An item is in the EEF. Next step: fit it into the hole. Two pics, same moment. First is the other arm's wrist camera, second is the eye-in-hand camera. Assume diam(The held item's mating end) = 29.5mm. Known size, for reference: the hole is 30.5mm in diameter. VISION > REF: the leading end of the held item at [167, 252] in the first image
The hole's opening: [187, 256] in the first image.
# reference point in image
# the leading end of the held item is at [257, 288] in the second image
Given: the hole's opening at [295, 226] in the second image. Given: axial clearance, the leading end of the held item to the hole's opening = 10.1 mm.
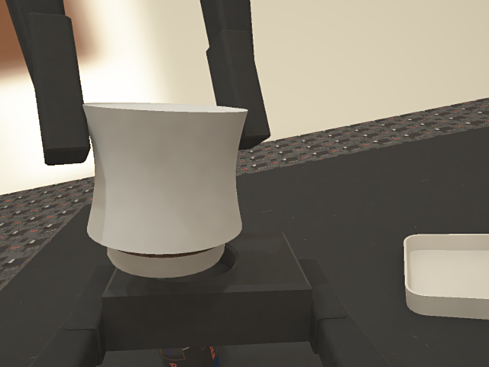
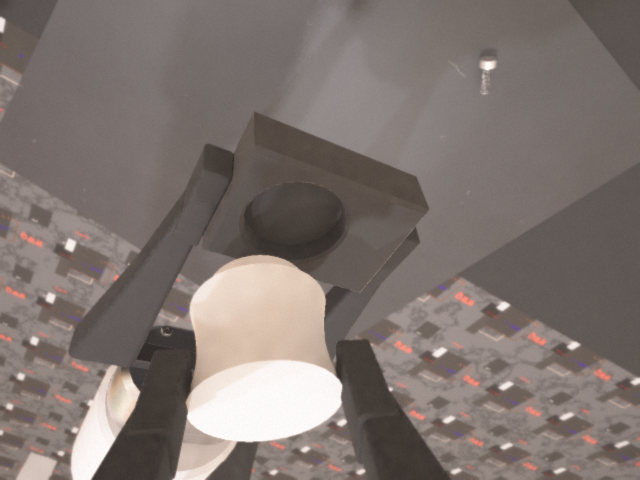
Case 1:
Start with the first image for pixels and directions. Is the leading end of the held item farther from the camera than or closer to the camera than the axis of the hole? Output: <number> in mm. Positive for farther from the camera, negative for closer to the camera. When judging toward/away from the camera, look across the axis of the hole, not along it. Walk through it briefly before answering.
The first image: leading end at [167, 252], hole at [187, 256]
The second image: leading end at [257, 288], hole at [295, 226]
Let g be the gap along the axis, d the offset away from the first image's camera, and s the offset to the right in the first image
s ≈ -5.6 mm
In the first image it looks 1.3 mm out along the axis: 0.91 g + 0.42 d + 0.01 s = 1.3
In the second image it looks 17.2 mm out along the axis: 0.67 g - 0.67 d + 0.32 s = 17.2
Solving: g = 10.0 mm, d = -18.4 mm
=> -18.4
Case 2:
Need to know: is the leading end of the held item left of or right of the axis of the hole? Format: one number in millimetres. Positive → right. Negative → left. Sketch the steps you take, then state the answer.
Leading end at [167, 252], hole at [187, 256]
Gap along the axis ≈ 10.1 mm
Pushed straight in, it lands at [168, 287]
Its miss has a component of 19.6 px left
Scale that way ≈ 3.5 px/mm
Offset = 19.6 / 3.5 = 5.6 mm
=> -5.6
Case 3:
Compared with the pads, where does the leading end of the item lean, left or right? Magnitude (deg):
2° left
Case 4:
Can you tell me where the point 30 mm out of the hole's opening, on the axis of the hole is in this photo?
[185, 162]
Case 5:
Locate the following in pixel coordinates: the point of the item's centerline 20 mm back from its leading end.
[167, 177]
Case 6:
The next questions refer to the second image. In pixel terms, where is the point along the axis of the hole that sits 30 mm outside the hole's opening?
[303, 306]
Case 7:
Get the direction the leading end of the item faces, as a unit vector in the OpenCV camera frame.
[-0.14, -0.69, 0.71]
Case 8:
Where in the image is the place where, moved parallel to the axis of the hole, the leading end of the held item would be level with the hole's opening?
[257, 263]
